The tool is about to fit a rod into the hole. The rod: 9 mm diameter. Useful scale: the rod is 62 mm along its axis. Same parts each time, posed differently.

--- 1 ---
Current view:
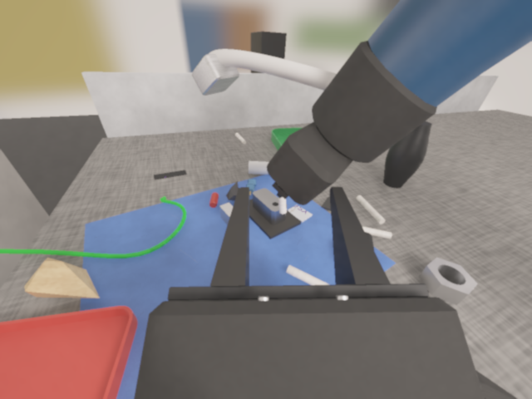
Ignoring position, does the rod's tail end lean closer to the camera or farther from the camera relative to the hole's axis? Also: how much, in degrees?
7 degrees farther
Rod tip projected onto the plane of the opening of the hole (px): (282, 212)
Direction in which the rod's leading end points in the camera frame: [0.08, 0.88, 0.47]

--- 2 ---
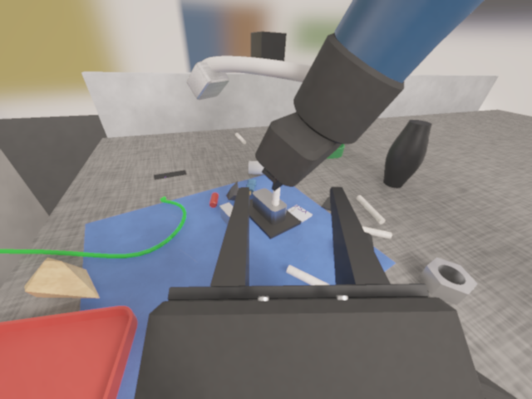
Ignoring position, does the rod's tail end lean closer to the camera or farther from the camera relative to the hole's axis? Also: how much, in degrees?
0 degrees
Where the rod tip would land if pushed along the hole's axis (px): (275, 204)
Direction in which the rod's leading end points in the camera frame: [-0.04, 0.81, 0.58]

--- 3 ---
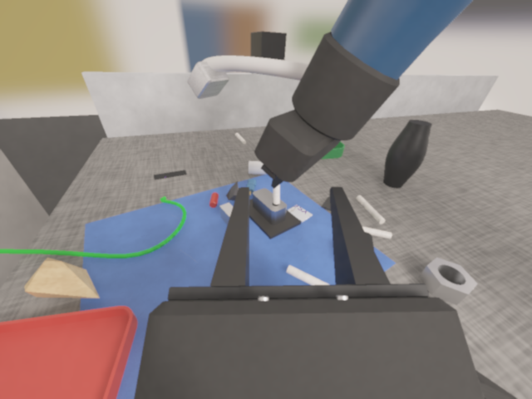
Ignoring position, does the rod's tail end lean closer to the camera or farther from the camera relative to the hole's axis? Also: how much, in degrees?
7 degrees farther
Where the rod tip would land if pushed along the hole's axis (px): (276, 203)
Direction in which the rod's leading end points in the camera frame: [0.03, 0.88, 0.47]

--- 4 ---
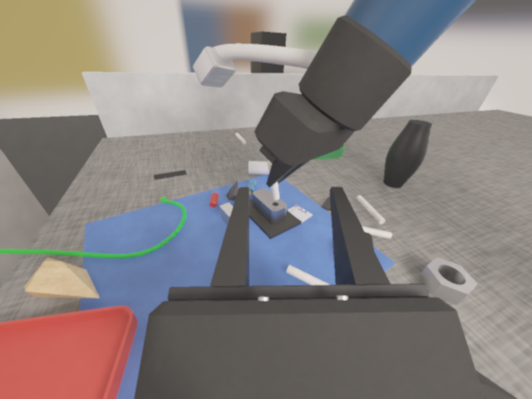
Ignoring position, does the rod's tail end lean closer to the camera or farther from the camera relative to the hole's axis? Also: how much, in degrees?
15 degrees closer
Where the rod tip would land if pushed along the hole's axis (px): (275, 204)
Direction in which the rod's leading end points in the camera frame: [0.13, 0.64, 0.76]

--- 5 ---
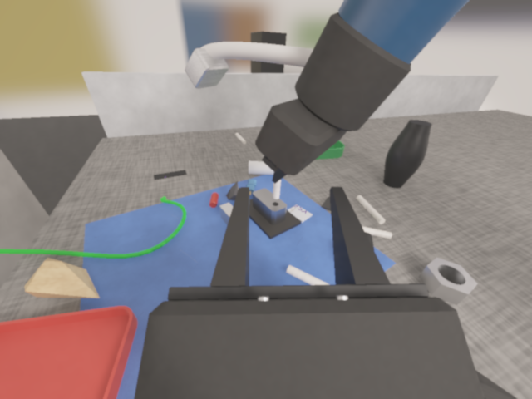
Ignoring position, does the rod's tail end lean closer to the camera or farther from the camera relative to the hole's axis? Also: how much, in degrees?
0 degrees
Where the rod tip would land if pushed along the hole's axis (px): (275, 204)
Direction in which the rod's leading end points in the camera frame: [-0.04, 0.81, 0.58]
